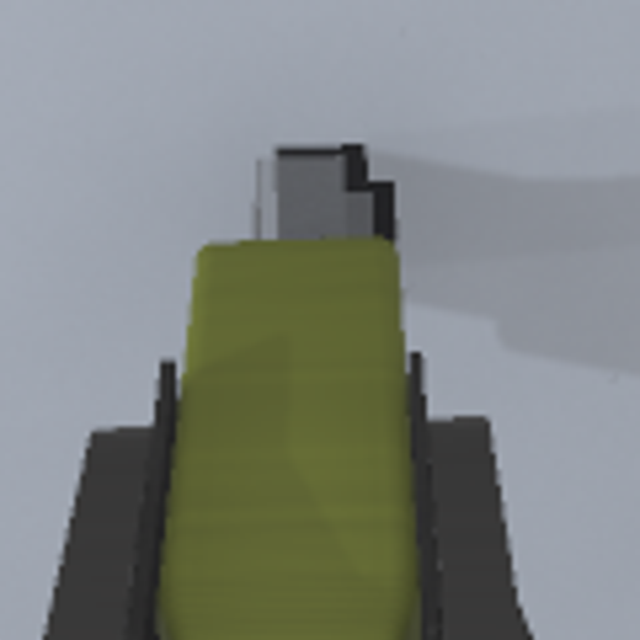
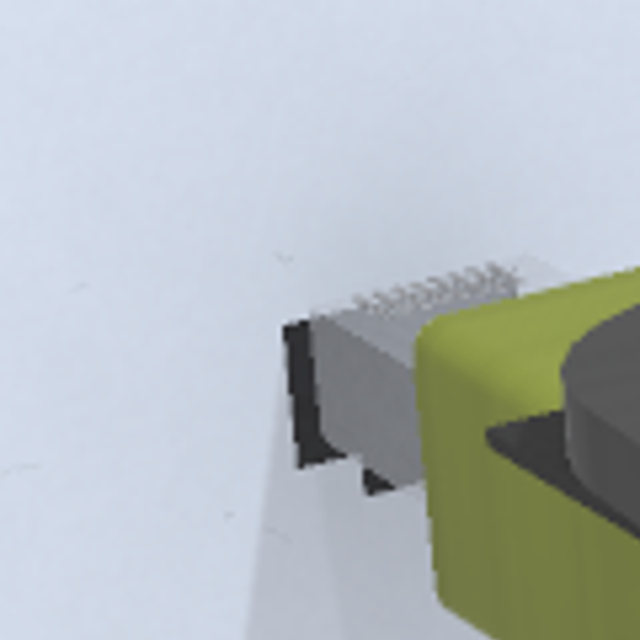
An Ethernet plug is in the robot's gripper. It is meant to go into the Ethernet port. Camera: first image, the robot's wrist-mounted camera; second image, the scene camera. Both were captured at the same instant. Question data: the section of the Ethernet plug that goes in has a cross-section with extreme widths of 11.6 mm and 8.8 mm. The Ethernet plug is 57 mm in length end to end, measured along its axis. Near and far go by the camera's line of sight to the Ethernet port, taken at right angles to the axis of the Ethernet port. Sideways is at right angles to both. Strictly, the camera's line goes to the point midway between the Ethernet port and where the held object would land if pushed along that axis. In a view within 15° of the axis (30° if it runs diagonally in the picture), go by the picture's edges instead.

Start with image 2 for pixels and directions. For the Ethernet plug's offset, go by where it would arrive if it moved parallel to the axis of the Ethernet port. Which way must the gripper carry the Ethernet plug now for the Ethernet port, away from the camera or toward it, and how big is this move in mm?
Away from the camera, 0.7 mm.
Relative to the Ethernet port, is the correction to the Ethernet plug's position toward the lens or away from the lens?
Away from the lens
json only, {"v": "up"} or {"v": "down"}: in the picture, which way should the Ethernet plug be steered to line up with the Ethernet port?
{"v": "down"}
